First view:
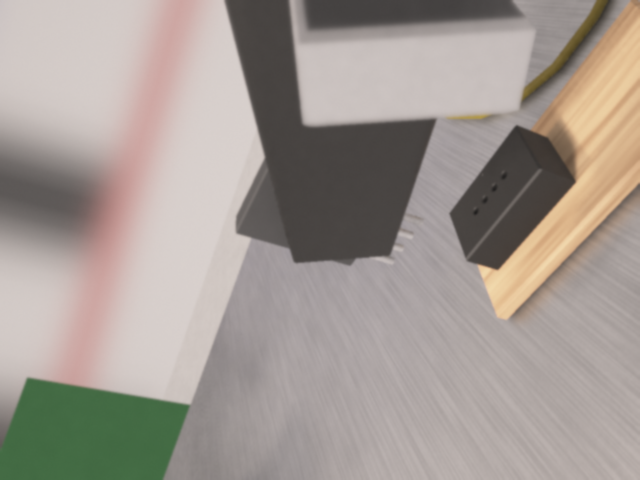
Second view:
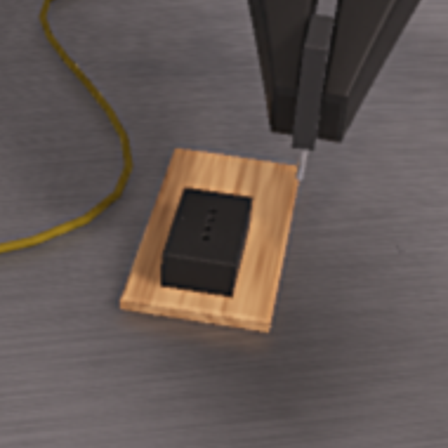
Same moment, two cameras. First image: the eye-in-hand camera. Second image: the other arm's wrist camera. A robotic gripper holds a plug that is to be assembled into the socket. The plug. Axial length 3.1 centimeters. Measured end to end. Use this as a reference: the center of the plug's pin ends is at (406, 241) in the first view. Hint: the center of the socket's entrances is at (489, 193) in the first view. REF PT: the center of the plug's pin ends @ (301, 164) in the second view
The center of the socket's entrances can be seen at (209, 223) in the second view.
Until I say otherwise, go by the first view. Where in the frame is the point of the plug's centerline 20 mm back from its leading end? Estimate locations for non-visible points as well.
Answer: (308, 211)
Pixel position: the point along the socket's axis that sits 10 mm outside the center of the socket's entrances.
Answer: (450, 179)
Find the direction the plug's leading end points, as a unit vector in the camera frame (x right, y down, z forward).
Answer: [0.90, 0.27, 0.34]
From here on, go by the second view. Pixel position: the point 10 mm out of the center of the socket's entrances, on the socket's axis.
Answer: (212, 186)
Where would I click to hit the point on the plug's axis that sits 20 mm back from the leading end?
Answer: (313, 79)
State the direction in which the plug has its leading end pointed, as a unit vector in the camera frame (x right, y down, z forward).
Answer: [-0.07, 0.73, 0.68]
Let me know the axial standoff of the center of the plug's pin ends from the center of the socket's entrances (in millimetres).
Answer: 21.8
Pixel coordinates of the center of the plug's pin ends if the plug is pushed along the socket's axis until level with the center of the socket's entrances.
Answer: (290, 249)
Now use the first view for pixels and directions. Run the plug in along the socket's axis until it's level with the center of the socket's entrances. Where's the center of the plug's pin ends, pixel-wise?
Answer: (502, 270)
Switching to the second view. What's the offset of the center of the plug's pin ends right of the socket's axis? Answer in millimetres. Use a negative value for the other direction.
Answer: 18.2
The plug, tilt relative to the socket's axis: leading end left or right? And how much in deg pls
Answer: 0°
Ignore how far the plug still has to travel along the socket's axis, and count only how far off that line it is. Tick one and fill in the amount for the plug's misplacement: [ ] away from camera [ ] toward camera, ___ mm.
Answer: Toward camera, 6.3 mm
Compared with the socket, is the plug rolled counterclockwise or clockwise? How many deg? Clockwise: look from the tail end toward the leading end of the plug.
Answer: 0°
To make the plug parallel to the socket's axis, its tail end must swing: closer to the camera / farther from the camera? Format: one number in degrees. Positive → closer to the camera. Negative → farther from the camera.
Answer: 1
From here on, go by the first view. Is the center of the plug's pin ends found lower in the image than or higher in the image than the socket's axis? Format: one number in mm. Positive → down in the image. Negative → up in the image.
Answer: 14.2
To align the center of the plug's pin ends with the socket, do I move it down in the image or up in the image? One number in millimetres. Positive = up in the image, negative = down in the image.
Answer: 14.2
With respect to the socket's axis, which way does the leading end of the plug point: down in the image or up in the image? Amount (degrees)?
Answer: 1° down
